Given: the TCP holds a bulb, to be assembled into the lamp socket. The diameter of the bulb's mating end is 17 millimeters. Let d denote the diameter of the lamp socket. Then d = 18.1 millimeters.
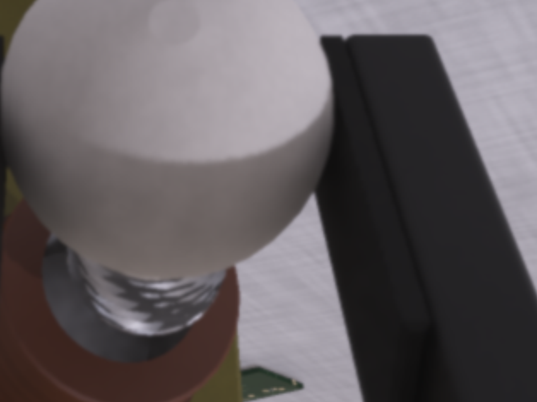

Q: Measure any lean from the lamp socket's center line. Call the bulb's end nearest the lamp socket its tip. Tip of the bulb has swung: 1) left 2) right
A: 2
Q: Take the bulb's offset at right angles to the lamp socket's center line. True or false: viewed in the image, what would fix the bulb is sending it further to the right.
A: False
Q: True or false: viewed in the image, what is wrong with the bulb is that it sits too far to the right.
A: True
